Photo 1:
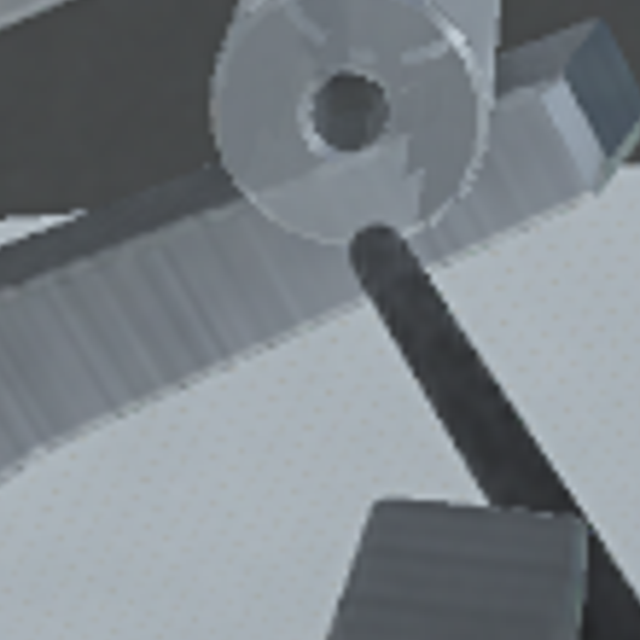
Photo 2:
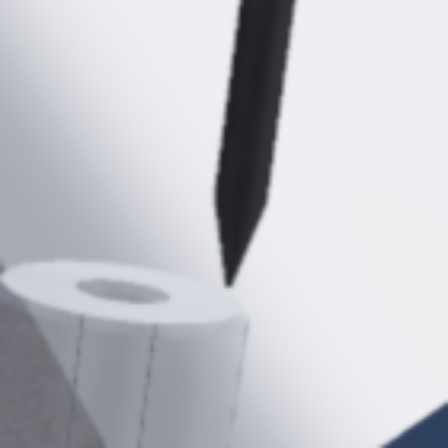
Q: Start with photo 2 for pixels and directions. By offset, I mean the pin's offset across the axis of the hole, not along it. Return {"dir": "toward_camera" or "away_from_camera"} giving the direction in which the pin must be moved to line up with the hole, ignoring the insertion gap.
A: {"dir": "away_from_camera"}
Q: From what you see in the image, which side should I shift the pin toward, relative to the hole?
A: The left
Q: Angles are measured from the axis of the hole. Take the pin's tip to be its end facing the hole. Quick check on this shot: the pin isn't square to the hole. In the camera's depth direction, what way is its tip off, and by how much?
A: Toward the camera, 12°
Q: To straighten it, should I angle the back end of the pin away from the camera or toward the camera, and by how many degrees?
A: Toward the camera, 12 degrees
